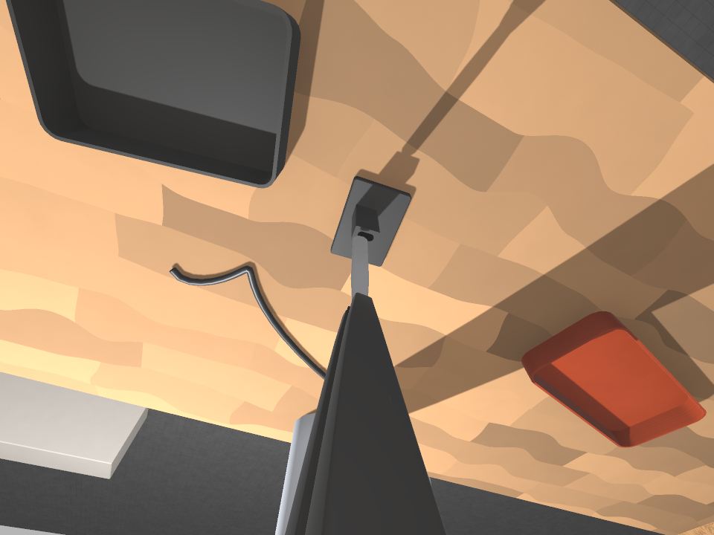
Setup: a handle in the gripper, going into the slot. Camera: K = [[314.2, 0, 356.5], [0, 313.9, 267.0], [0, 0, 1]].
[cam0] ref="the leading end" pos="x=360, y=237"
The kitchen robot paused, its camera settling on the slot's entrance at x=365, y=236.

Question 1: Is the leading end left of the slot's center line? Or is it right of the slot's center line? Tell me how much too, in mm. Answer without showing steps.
4 mm left
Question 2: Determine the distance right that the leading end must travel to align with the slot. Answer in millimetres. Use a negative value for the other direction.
4
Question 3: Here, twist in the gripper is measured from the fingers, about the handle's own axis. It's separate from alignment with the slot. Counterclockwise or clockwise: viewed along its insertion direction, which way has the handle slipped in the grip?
It has slipped counterclockwise in the grip.
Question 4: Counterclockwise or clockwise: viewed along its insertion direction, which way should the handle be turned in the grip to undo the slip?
It should be turned clockwise in the grip.
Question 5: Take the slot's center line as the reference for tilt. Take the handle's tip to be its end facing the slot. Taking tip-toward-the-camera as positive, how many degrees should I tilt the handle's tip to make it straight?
3 degrees
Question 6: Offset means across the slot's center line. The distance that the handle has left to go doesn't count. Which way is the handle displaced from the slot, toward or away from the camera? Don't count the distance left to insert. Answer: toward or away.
toward
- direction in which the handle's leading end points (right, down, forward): [0.01, -0.50, 0.86]
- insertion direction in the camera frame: [0.00, -0.54, 0.84]
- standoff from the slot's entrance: 5 mm
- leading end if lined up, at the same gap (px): x=365, y=239
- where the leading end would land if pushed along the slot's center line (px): x=360, y=234
